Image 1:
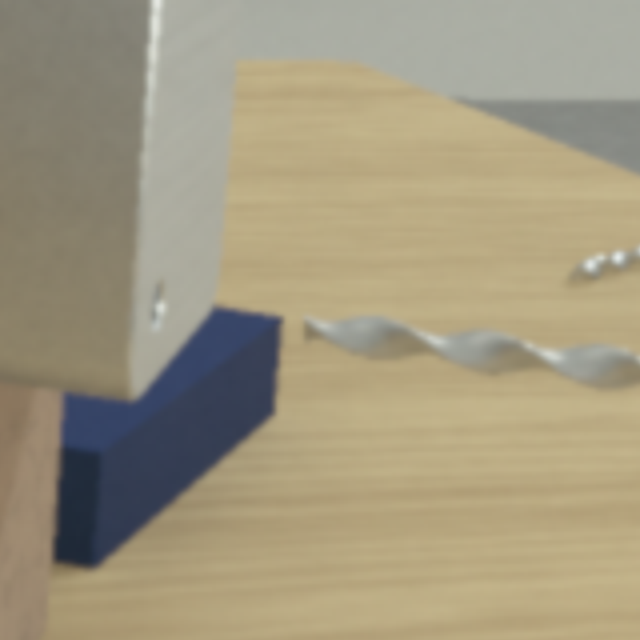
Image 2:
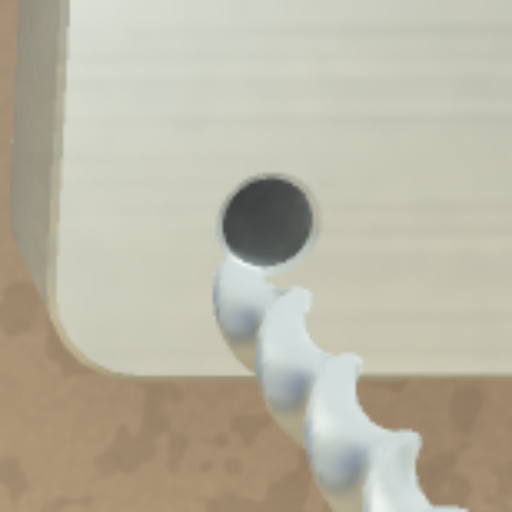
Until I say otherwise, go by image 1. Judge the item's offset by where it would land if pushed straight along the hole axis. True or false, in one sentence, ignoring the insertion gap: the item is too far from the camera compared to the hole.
False, it is not too far from the camera.
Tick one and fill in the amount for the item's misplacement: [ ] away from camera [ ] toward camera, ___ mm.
Toward camera, 3.7 mm
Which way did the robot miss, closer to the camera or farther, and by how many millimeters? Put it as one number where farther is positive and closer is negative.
-3.7 mm
